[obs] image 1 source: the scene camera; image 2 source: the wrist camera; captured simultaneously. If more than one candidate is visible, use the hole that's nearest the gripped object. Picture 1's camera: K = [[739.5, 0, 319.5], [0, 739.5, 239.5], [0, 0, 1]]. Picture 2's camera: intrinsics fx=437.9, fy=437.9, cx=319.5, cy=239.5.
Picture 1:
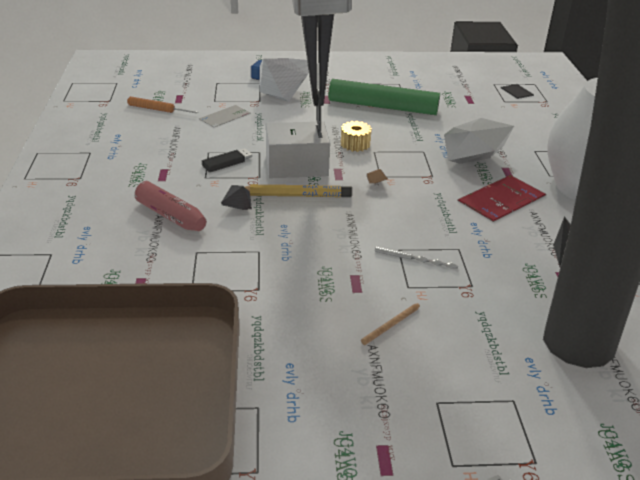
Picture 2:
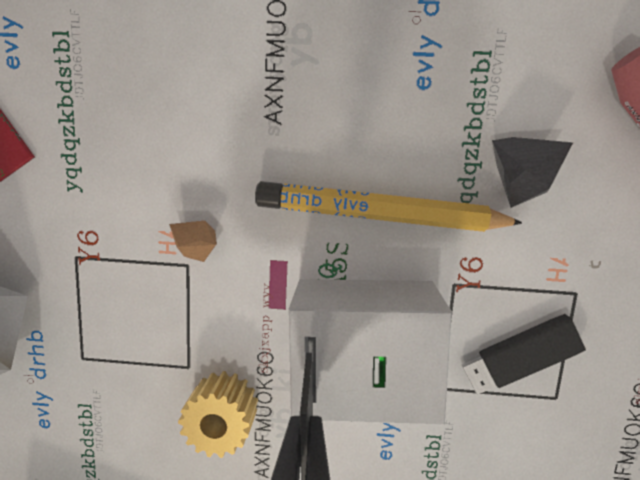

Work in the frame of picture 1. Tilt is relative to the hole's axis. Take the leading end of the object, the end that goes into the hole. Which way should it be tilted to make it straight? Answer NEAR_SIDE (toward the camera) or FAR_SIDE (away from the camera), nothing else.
FAR_SIDE
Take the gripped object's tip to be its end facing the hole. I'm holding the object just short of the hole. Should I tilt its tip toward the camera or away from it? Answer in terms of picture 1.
Away from the camera.
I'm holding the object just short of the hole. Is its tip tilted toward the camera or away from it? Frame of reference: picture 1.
Toward the camera.
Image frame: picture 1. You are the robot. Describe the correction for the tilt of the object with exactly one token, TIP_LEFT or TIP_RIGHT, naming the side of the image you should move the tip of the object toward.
TIP_LEFT
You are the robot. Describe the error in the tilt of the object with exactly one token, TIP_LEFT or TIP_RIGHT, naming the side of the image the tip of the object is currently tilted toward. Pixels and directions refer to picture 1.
TIP_RIGHT
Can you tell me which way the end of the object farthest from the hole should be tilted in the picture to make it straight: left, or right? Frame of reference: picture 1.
Right
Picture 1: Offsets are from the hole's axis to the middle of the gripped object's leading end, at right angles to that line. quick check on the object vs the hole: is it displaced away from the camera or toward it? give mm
away from the camera, 2 mm
